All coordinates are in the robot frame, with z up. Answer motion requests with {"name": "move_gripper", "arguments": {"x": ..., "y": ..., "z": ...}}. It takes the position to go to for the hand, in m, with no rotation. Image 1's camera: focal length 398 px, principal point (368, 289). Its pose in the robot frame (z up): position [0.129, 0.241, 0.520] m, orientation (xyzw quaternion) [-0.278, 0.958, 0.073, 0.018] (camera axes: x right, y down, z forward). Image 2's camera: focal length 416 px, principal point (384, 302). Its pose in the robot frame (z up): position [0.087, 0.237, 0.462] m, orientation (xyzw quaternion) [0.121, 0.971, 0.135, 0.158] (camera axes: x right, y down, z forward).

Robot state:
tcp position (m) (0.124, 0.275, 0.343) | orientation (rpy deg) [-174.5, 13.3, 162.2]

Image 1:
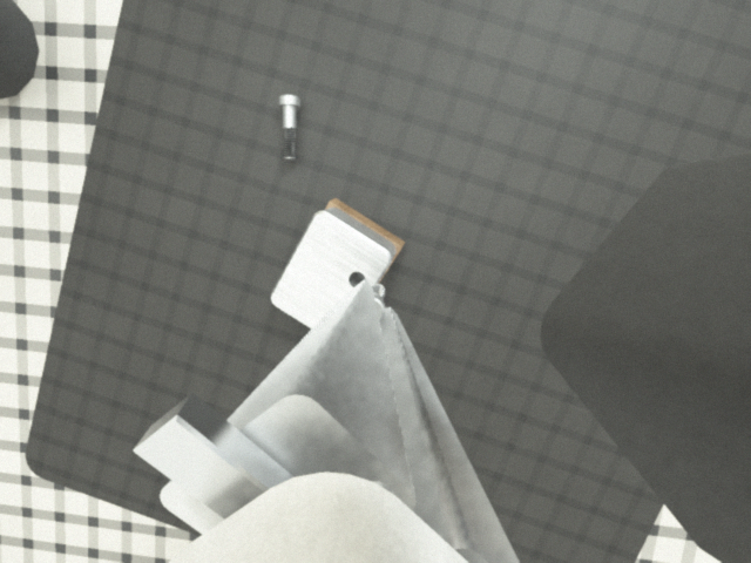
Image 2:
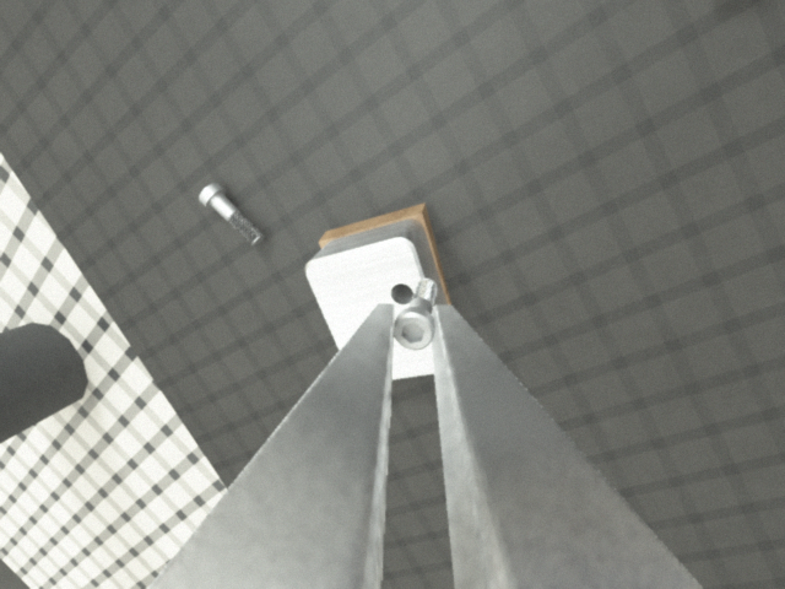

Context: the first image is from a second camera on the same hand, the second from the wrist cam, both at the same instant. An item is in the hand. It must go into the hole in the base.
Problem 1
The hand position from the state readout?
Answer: (0.124, 0.275, 0.343)
